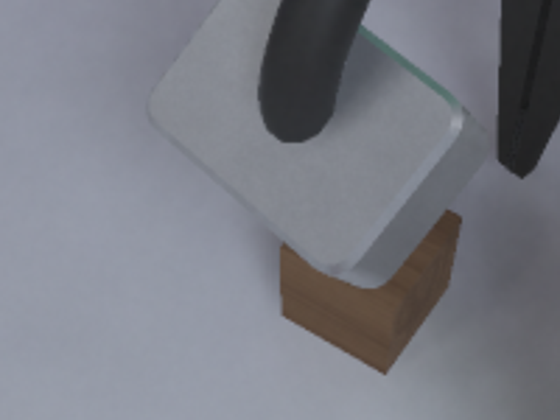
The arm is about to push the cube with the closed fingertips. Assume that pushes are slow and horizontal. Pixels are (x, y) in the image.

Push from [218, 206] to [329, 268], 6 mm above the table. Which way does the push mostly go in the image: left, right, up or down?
right

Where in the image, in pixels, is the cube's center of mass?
[368, 267]

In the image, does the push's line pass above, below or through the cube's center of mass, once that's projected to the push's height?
Through it

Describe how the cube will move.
It slides along with almost no turn.
